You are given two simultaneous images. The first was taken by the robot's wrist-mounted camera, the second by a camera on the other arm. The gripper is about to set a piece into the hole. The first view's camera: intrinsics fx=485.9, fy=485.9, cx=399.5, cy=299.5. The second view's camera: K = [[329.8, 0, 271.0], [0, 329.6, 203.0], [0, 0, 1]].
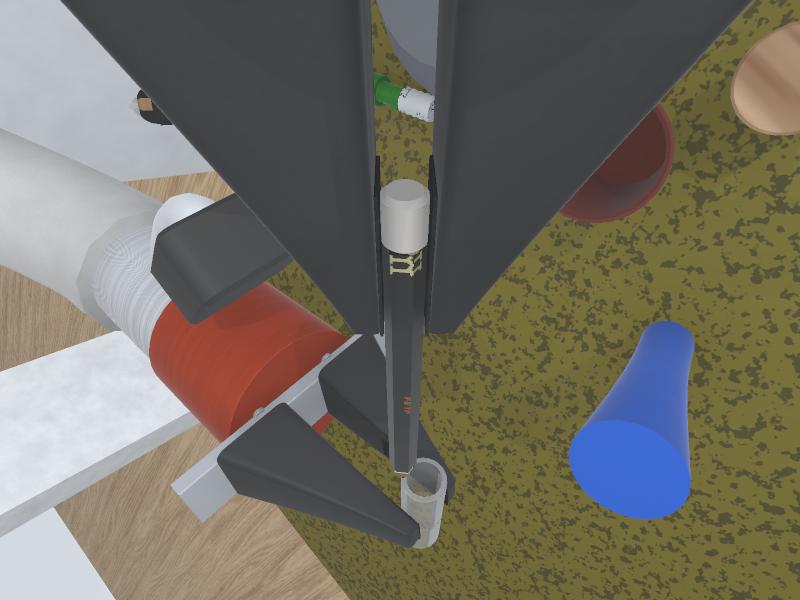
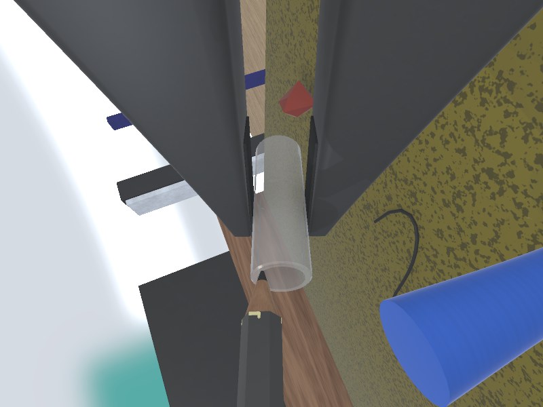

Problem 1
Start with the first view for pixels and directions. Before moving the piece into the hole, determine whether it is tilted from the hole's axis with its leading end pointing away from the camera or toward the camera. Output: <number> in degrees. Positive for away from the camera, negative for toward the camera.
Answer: 0

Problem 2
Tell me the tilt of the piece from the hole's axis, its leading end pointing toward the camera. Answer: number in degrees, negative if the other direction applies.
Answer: 0

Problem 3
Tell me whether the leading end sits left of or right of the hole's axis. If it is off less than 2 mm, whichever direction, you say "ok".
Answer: Left
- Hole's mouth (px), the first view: (424, 479)
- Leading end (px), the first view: (402, 476)
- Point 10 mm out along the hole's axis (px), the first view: (425, 464)
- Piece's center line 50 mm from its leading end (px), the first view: (403, 386)
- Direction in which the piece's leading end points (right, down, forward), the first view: [0.00, 0.69, 0.73]
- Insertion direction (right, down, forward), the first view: [0.00, 0.69, 0.73]
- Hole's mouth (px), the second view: (281, 278)
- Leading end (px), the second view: (262, 271)
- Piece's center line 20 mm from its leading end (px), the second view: (260, 371)
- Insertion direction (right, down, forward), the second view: [0.00, -0.76, 0.65]
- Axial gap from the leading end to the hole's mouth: 1.0 mm
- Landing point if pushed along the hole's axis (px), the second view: (262, 267)
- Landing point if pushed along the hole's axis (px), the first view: (402, 478)
